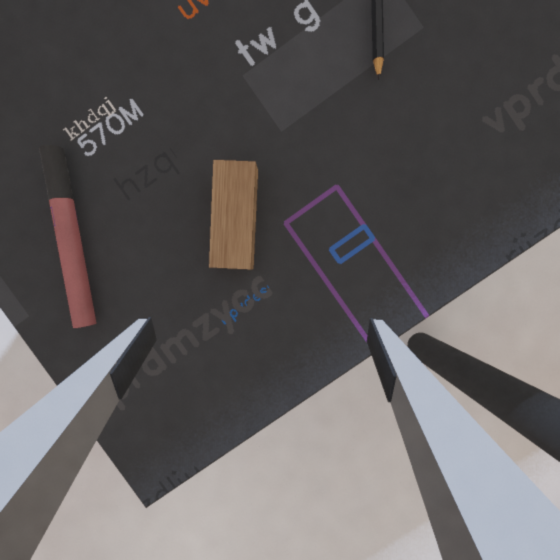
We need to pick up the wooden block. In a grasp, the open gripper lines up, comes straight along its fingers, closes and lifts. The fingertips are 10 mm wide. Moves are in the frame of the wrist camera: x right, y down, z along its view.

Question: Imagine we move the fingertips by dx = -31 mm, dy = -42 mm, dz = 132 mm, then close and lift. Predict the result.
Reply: It's held firmly, and lifts cleanly.

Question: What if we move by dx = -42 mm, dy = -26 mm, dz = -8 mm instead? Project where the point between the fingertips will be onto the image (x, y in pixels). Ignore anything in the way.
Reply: (129, 253)

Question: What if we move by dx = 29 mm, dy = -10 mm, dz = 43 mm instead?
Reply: (325, 295)

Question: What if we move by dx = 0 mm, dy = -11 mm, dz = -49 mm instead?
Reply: (244, 312)

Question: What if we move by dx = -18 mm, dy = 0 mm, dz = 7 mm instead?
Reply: (212, 326)

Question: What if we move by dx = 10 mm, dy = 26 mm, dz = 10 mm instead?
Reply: (287, 391)

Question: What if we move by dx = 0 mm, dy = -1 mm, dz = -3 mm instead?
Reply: (259, 328)

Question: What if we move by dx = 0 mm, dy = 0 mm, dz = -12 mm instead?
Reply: (257, 334)

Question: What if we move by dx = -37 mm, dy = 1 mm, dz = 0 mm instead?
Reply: (154, 331)
